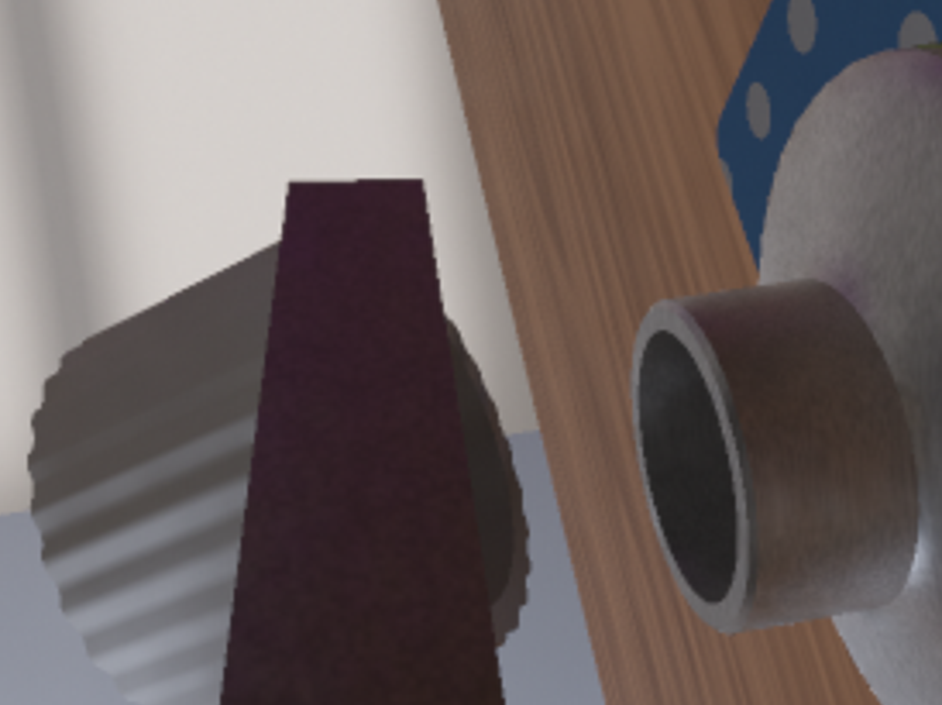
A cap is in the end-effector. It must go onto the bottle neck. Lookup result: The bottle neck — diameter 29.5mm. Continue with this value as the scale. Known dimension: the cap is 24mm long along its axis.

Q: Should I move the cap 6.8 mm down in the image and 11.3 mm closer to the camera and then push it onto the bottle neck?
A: No. That move goes the wrong way. Tilt the cap's tail end 12° up in the image and 31° closer to the camera, pivoting on its leading end. Move the cap 6.8 mm down in the image and 11.3 mm farther from the camera. Then push it straight on.
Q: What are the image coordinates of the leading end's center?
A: (418, 424)
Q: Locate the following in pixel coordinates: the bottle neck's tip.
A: (683, 465)
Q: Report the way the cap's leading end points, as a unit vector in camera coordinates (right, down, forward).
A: [0.83, -0.40, -0.38]
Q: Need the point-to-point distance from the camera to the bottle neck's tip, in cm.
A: 12.1 cm
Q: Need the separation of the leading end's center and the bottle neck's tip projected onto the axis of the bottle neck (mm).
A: 24.1 mm
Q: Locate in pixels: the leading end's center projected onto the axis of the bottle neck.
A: (416, 508)
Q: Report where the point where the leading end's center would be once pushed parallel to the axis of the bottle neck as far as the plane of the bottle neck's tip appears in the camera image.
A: (709, 379)
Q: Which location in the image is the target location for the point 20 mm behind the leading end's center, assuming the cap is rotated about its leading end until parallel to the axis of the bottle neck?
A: (166, 463)
